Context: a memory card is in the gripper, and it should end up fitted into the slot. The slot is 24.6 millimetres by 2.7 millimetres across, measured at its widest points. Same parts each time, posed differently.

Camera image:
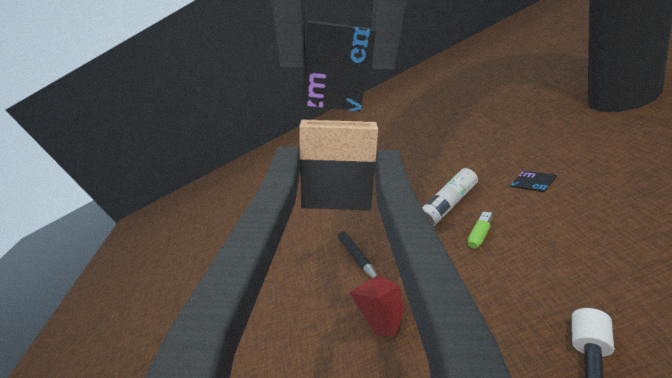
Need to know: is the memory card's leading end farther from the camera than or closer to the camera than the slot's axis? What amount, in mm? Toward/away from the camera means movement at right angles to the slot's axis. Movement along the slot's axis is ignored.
Farther, 11 mm
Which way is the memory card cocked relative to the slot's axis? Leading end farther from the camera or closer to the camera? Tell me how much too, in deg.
Farther, 11 degrees
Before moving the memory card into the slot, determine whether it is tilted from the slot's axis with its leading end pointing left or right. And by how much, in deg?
Left, 6 degrees
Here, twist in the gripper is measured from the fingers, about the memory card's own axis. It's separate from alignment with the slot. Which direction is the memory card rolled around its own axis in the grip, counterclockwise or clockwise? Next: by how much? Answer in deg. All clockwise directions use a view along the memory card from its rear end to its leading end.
Clockwise, 1 degree
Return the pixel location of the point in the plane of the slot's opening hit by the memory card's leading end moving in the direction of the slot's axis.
x=331, y=115

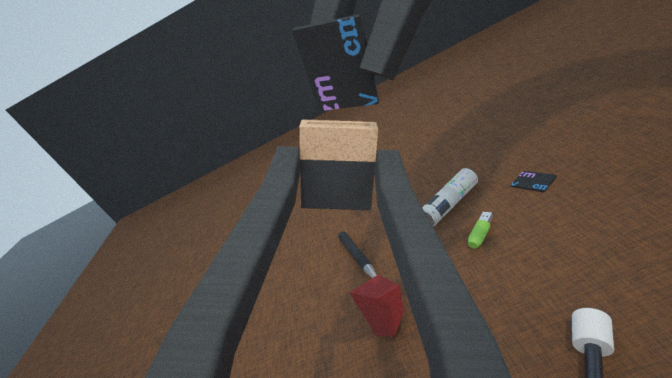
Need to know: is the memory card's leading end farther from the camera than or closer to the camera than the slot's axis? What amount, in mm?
Farther, 3 mm
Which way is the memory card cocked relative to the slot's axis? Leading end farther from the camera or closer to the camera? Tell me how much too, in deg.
Farther, 13 degrees
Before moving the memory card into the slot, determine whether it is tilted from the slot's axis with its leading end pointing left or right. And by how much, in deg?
Right, 16 degrees
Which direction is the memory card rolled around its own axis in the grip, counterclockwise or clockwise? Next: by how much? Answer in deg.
Counterclockwise, 25 degrees
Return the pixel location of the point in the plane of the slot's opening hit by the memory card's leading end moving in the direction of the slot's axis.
x=347, y=121

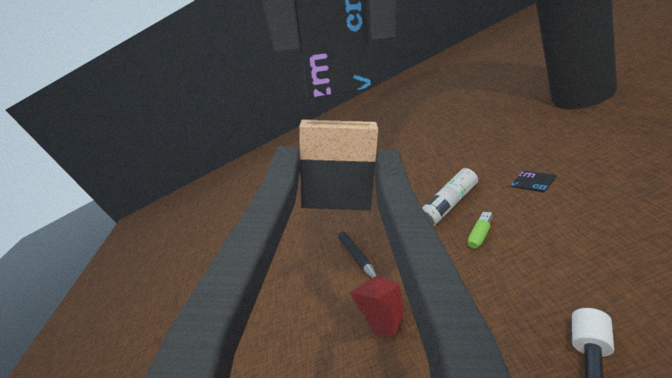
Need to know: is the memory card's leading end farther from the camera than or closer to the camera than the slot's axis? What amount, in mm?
Closer, 3 mm
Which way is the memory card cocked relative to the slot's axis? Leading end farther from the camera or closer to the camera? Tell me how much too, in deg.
Closer, 3 degrees
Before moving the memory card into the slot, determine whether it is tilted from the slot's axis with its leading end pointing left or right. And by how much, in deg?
Right, 7 degrees
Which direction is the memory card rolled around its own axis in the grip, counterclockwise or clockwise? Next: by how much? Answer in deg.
Counterclockwise, 8 degrees
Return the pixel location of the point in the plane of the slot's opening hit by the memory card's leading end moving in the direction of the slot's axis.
x=338, y=126

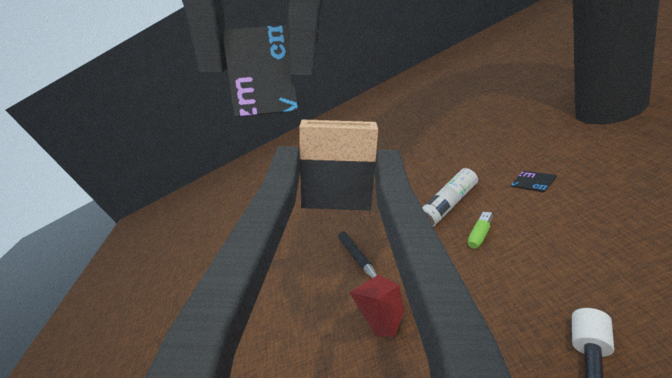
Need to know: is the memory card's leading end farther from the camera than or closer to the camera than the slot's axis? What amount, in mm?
Farther, 3 mm
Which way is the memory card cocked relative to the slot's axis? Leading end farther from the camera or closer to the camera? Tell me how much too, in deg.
Closer, 24 degrees
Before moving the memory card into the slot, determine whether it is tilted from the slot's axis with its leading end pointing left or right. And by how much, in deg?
Right, 6 degrees
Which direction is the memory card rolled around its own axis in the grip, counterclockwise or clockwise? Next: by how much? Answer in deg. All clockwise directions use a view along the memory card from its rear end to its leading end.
Counterclockwise, 9 degrees
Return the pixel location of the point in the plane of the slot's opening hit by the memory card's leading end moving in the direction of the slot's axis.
x=266, y=121

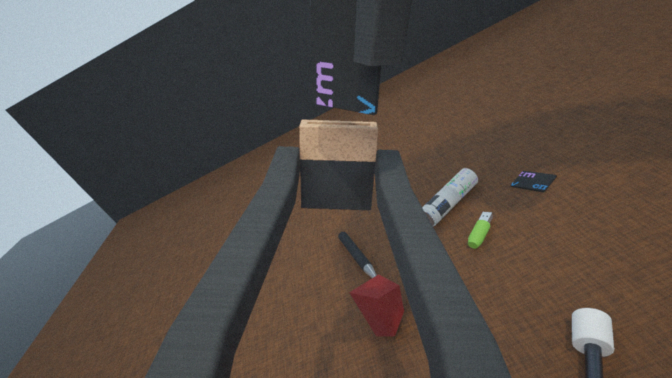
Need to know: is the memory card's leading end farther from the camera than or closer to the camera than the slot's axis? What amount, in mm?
Closer, 18 mm
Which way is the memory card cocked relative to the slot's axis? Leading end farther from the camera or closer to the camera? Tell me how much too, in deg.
0 degrees
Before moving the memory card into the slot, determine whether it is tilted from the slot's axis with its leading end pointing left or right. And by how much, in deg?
0 degrees
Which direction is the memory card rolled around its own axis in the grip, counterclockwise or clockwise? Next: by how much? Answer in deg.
Counterclockwise, 30 degrees
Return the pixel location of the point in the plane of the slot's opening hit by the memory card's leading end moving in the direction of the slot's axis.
x=341, y=140

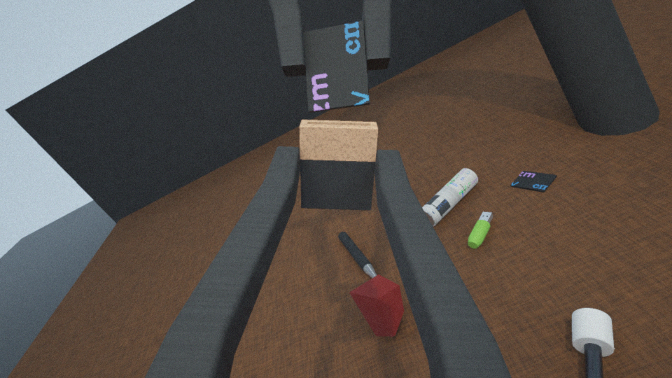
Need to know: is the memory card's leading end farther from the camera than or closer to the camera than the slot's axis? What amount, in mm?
Farther, 2 mm
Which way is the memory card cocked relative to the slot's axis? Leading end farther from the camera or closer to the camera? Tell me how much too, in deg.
Closer, 32 degrees
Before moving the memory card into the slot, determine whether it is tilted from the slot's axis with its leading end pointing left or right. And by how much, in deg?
Right, 6 degrees
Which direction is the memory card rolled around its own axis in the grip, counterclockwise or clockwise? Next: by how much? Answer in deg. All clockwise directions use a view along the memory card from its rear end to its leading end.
Clockwise, 12 degrees
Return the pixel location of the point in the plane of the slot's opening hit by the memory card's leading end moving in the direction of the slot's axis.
x=338, y=121

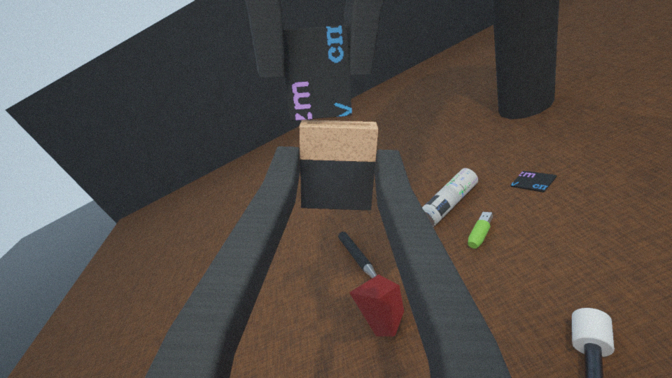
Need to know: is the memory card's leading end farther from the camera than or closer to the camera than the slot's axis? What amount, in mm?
Farther, 1 mm
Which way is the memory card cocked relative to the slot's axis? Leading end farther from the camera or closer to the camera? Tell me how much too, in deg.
Closer, 8 degrees
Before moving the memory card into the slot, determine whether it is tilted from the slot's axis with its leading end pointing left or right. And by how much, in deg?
Right, 6 degrees
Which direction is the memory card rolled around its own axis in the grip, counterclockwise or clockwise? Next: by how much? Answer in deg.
Clockwise, 11 degrees
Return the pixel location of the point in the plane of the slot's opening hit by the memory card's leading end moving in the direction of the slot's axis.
x=321, y=122

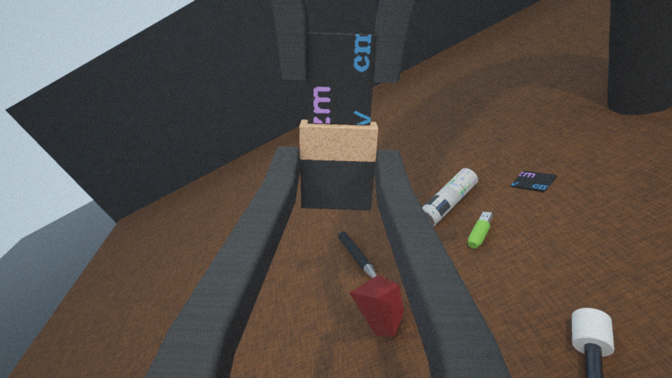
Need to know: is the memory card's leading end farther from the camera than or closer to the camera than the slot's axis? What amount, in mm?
0 mm
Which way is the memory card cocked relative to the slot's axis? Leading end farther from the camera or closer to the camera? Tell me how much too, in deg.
0 degrees
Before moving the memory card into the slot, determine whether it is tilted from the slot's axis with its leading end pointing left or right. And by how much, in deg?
0 degrees
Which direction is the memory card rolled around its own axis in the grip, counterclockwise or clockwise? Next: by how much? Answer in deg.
0 degrees
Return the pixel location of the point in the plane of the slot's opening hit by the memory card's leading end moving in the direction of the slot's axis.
x=338, y=123
